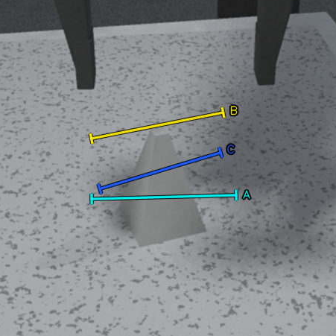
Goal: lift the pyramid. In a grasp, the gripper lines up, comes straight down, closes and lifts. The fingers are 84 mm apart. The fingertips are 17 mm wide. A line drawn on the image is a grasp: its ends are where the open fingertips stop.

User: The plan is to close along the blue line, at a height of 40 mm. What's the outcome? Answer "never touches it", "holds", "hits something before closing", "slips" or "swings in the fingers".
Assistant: holds
